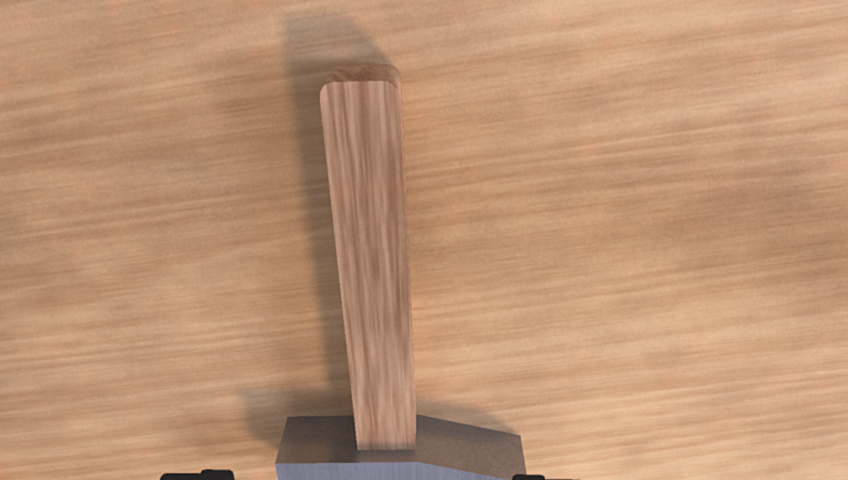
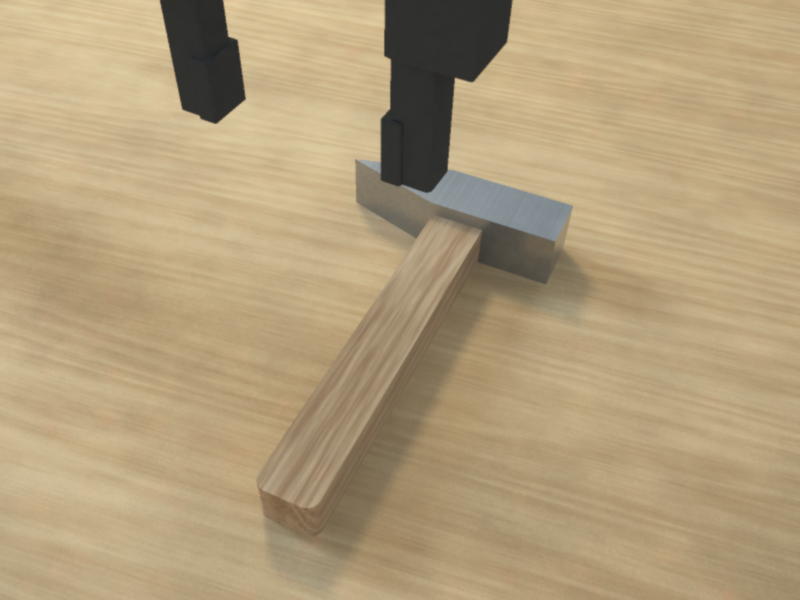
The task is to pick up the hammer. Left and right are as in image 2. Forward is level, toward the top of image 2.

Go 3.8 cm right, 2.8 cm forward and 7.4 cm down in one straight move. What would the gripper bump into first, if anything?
Nothing
